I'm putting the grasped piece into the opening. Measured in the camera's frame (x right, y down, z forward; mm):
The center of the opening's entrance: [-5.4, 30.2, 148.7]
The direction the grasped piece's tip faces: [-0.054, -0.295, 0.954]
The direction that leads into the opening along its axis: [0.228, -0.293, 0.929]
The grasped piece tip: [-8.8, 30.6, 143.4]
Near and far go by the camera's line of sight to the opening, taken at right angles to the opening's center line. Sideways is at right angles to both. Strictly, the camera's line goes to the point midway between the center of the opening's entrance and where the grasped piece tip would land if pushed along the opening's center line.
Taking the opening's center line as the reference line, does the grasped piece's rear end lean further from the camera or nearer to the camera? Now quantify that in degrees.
Nearer, 8 degrees
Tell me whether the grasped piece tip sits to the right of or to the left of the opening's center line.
Left
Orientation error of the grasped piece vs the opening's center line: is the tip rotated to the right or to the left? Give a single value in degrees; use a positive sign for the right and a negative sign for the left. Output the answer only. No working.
-14
